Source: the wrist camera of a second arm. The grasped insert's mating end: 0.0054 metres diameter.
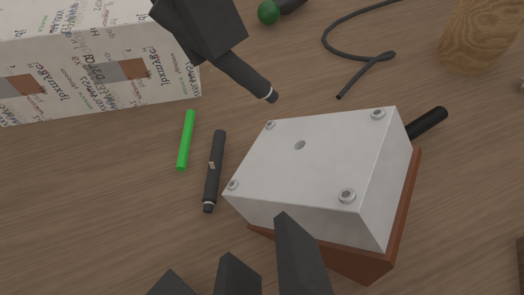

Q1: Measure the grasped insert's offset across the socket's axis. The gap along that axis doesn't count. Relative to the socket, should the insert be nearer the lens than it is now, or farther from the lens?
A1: Farther

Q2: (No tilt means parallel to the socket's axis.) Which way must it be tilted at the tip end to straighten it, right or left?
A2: left

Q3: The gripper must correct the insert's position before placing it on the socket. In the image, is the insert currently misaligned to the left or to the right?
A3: To the right

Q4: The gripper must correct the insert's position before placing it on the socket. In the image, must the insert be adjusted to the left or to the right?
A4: To the left

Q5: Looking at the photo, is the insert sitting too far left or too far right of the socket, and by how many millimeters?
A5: Too far right, 2 mm

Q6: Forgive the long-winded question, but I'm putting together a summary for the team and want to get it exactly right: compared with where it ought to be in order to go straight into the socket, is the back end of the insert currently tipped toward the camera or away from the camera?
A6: Toward
